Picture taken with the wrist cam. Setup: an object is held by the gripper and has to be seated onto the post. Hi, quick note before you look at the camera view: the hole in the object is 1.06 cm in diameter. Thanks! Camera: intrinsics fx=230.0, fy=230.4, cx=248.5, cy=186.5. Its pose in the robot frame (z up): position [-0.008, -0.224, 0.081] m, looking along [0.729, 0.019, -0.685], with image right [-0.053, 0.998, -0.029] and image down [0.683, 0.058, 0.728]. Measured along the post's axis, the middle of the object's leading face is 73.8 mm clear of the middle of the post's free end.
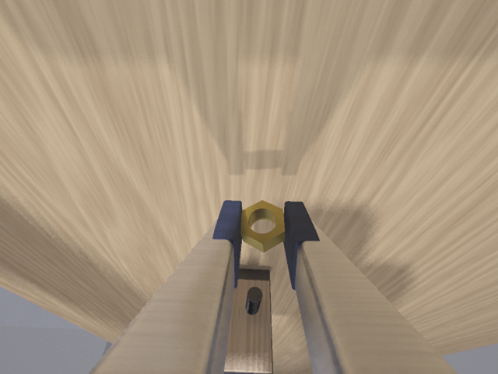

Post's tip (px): (254, 294)
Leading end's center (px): (263, 230)
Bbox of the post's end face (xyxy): [247, 286, 262, 302]
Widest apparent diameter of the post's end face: 16 px
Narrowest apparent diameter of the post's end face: 15 px
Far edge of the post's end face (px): (256, 286)
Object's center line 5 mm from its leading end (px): (262, 224)
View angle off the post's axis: 19°
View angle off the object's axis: 27°
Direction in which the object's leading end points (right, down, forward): [0.10, 0.61, 0.79]
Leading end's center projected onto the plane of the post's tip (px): (252, 293)

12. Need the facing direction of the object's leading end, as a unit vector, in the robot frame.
[0.98, 0.15, -0.10]

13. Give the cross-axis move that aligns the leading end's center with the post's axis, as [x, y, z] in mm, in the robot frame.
[0.0, 1.9, 0.1]

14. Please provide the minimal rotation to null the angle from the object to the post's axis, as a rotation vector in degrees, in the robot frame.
[0, -6, -9]

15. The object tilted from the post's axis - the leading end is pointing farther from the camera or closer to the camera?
Farther

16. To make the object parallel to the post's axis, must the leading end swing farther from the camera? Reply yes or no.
No

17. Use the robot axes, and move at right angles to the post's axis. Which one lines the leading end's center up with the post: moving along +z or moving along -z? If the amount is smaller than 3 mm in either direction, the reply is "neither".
neither
